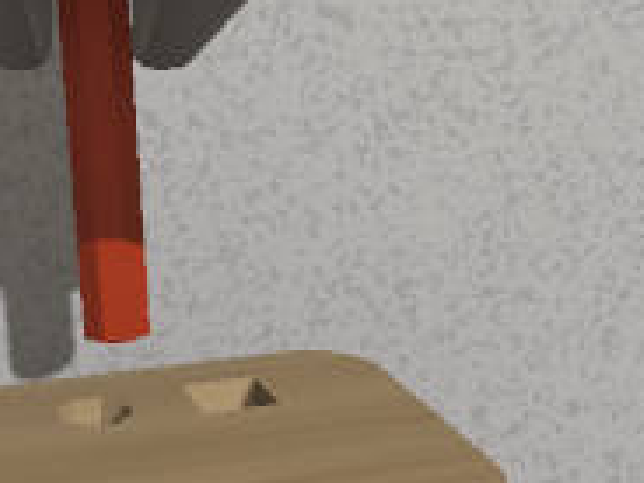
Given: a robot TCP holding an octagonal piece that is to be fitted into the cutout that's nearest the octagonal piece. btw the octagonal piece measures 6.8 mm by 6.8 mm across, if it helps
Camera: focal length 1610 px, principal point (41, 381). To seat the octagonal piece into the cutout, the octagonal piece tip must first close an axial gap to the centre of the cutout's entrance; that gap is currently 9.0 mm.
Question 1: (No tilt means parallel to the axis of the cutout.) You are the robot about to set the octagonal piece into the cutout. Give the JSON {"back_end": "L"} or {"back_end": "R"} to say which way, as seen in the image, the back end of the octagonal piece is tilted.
{"back_end": "L"}

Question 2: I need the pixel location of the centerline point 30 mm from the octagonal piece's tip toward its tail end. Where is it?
(95, 39)

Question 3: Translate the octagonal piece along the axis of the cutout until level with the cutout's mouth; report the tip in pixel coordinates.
(119, 412)

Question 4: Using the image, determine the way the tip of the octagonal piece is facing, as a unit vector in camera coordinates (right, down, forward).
[0.09, 0.93, 0.36]

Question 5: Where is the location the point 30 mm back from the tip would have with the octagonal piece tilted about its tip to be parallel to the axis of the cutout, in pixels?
(108, 39)

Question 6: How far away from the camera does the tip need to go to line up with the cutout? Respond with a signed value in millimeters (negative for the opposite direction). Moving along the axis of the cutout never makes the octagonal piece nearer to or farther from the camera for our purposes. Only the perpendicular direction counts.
1

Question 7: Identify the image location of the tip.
(117, 332)

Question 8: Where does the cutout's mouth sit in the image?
(95, 411)
